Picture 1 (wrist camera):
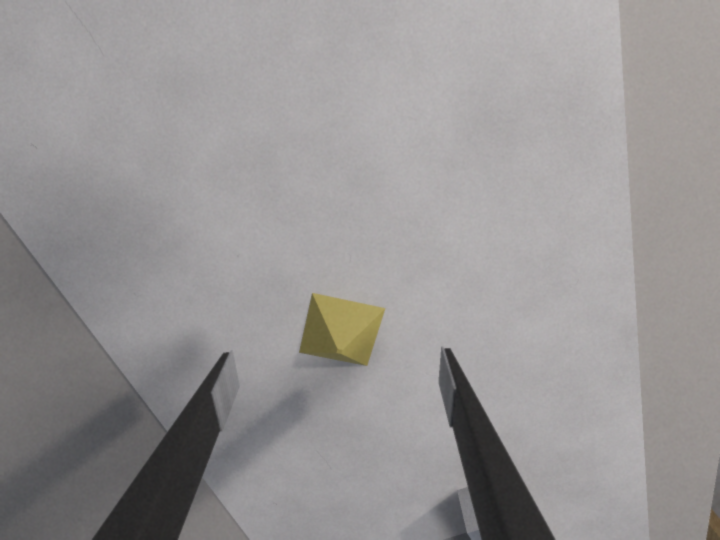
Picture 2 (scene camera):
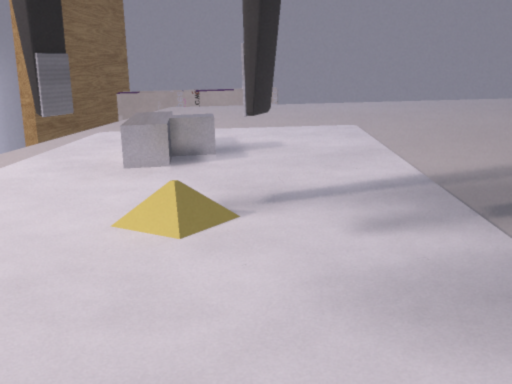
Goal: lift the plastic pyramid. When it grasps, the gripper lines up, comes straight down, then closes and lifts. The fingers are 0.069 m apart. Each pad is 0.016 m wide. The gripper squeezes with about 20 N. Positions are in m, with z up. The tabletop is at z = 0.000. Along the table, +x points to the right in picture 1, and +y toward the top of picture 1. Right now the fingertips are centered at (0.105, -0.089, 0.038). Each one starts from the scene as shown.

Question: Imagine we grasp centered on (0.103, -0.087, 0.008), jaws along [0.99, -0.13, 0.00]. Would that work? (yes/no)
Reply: no

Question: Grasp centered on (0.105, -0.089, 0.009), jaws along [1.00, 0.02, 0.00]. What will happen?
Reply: It slips out of the fingers as they lift.

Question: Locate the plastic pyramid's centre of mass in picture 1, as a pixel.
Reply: (340, 336)

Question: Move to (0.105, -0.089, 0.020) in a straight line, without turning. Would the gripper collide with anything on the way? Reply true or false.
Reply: false
